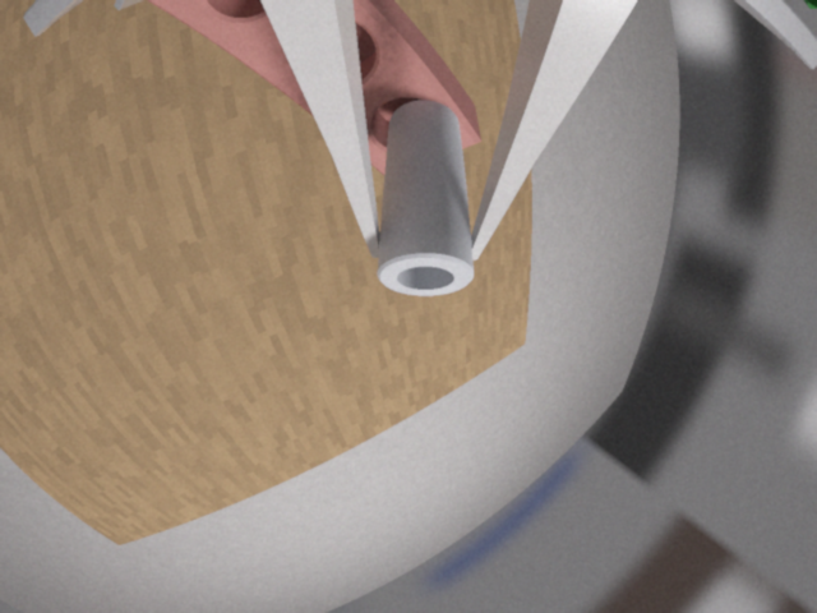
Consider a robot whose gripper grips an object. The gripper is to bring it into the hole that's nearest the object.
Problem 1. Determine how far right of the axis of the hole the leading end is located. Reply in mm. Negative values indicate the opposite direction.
7
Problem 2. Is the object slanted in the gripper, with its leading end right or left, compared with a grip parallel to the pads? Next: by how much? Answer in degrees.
0°
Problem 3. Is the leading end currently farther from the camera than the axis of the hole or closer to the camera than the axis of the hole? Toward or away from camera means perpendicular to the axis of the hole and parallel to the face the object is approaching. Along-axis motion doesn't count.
closer
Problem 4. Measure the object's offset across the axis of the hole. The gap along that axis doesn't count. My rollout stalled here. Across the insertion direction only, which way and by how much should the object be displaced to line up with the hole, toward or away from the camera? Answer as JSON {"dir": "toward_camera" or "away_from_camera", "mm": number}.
{"dir": "away_from_camera", "mm": 2}
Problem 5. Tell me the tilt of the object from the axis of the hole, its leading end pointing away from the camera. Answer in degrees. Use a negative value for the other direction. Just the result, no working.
-2
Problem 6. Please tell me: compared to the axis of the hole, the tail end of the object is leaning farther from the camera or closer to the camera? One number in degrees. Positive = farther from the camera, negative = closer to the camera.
2
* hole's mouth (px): (406, 129)
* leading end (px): (424, 127)
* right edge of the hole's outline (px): (443, 130)
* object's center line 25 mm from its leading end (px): (424, 169)
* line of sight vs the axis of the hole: 38°
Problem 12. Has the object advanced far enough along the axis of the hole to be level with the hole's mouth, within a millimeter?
yes
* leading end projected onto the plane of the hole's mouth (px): (424, 127)
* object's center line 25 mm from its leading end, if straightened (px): (423, 167)
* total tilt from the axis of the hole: 2°
